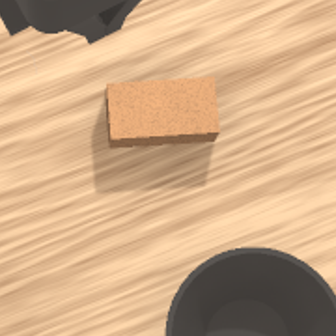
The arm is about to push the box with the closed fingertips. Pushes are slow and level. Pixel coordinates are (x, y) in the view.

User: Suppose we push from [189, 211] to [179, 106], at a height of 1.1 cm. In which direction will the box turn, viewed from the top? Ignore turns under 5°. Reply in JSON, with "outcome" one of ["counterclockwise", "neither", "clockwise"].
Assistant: {"outcome": "counterclockwise"}
